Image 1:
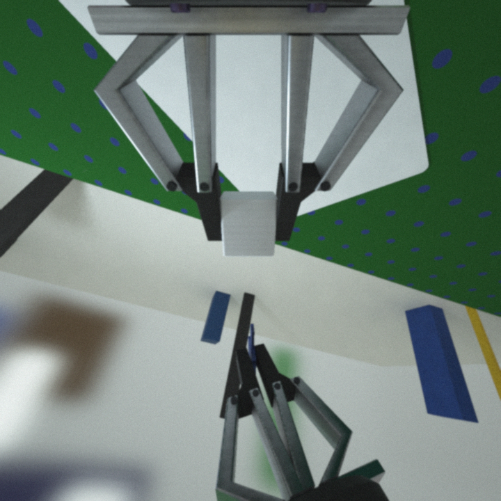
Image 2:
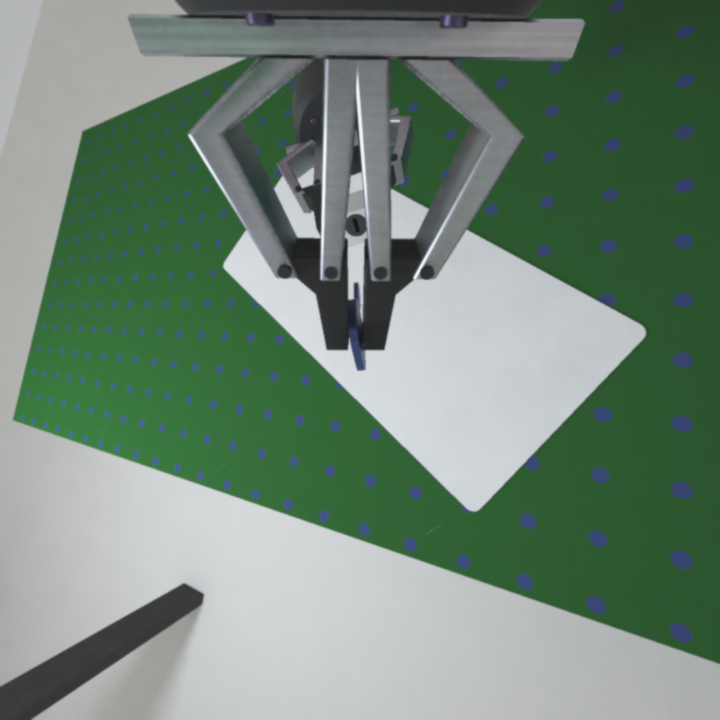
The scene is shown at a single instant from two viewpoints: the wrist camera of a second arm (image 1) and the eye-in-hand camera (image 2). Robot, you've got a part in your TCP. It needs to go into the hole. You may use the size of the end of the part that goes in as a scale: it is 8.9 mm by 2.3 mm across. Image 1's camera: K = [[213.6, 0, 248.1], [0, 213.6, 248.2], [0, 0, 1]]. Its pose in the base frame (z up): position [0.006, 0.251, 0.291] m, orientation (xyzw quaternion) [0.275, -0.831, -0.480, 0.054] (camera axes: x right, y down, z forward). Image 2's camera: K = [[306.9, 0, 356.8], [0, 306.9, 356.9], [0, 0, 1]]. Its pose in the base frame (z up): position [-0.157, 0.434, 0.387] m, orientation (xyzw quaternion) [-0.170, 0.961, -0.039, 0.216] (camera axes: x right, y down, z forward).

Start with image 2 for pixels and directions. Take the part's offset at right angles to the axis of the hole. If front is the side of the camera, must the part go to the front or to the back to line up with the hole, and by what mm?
To the front, 2 mm.
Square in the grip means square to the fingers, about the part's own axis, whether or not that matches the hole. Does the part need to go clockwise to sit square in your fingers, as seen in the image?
Yes
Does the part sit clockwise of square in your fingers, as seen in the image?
No
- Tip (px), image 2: [357, 286]
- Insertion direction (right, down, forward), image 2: [0.00, -0.73, 0.68]
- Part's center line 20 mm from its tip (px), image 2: [357, 311]
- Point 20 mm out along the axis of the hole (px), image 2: [356, 239]
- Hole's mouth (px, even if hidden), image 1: [253, 250]
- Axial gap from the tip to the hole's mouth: 66 mm
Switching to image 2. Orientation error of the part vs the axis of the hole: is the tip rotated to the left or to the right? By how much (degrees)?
0°
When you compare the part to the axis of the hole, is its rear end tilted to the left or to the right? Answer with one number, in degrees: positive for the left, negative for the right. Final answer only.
0
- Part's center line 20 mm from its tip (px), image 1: [252, 342]
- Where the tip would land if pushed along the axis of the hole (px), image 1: [253, 249]
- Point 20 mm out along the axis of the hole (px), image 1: [252, 277]
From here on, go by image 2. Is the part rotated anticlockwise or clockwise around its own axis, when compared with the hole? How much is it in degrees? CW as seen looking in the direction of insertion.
7° clockwise
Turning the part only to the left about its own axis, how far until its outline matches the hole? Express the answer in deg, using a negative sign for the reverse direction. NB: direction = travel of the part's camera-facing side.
7
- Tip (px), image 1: [252, 324]
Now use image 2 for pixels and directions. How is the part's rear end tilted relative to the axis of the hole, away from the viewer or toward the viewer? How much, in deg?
1° away
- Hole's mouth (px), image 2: [356, 225]
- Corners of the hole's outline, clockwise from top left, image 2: [352, 219], [356, 217], [360, 231], [356, 232]
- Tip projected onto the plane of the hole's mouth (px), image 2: [357, 229]
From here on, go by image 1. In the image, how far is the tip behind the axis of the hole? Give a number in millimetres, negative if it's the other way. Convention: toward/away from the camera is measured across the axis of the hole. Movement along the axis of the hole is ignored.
2
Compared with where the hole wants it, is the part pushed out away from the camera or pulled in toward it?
Pushed out
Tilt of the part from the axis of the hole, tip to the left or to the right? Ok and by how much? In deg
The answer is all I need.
0°
